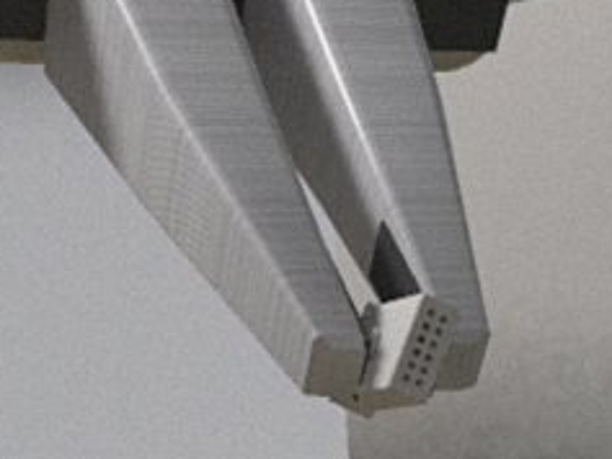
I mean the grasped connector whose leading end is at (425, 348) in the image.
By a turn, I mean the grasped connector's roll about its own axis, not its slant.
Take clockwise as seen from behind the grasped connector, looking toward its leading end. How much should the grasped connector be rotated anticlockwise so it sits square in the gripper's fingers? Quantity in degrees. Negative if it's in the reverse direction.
-25.8
